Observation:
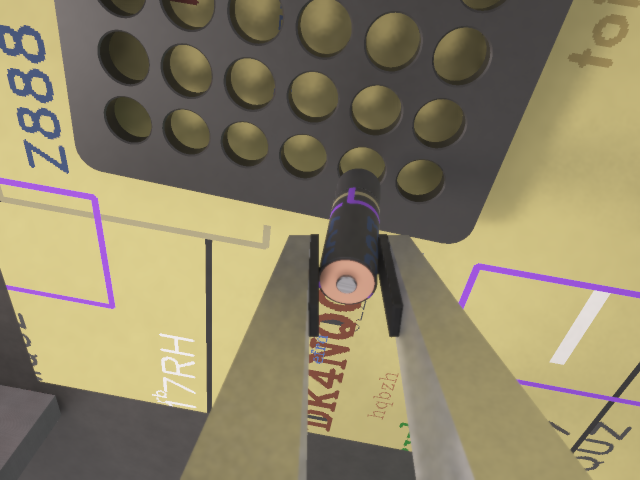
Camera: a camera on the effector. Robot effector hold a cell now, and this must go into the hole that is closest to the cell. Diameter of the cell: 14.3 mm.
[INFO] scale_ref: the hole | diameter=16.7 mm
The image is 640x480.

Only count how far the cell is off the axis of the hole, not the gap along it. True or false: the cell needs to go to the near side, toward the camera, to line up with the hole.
False

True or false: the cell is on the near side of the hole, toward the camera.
True

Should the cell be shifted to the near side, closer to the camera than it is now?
No
